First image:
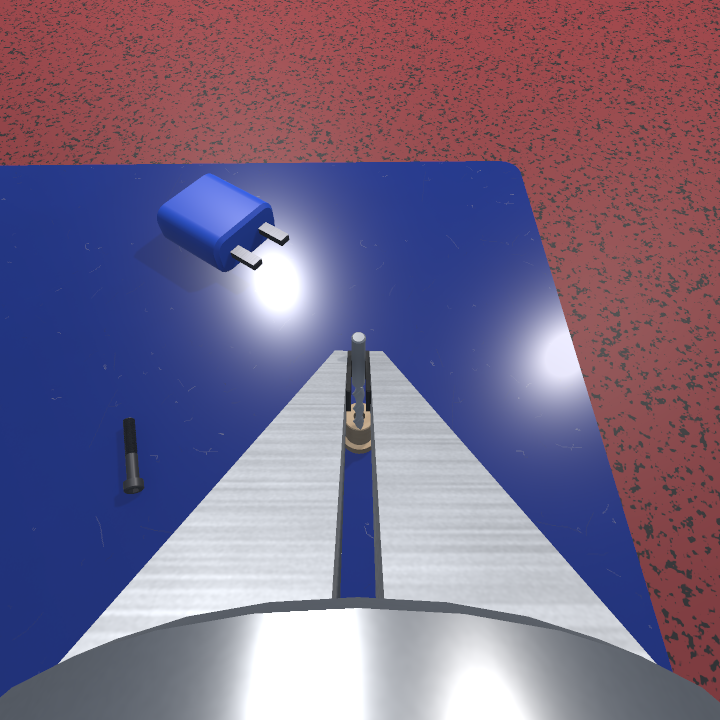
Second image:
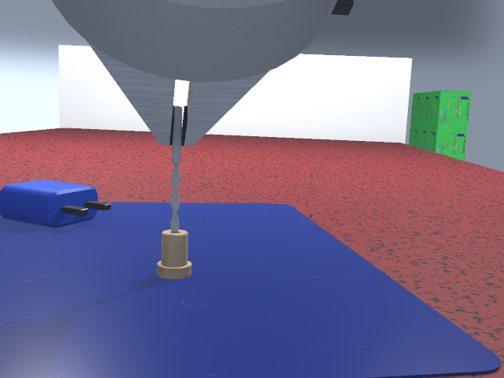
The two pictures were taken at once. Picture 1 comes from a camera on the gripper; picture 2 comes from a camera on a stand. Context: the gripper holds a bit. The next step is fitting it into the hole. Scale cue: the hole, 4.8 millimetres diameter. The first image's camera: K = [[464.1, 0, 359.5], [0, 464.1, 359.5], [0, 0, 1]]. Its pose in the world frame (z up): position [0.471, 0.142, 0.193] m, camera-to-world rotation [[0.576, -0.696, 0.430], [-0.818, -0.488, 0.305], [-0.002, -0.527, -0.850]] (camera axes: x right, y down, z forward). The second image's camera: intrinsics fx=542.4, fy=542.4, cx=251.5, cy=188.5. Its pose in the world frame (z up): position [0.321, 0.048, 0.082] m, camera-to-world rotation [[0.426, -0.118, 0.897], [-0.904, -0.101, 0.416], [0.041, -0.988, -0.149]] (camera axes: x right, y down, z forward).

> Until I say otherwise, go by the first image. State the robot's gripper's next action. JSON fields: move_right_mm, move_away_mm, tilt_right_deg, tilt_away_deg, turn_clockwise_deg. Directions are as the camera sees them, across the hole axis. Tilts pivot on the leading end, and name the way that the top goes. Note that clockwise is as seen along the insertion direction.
{"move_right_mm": 0.4, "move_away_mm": 4.6, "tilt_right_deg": 0, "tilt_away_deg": -2, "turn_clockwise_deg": 0}
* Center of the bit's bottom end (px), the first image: [358, 425]
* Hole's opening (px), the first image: [359, 416]
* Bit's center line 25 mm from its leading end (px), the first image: [358, 393]
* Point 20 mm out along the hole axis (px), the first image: [359, 393]
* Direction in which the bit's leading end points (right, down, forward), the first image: [0.00, 0.56, 0.83]
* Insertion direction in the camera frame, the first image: [0.00, 0.53, 0.85]
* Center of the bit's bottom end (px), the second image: [174, 231]
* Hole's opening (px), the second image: [175, 232]
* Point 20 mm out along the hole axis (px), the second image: [175, 191]
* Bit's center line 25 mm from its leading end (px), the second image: [175, 178]
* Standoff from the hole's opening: 1.5 mm
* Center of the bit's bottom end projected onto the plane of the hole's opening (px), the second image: [174, 234]
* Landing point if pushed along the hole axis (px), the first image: [358, 426]
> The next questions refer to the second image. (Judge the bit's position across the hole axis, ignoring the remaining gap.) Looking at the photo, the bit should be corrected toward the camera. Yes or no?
No
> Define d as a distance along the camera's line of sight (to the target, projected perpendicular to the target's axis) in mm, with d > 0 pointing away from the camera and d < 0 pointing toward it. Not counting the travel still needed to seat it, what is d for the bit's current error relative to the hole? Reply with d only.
-4.7
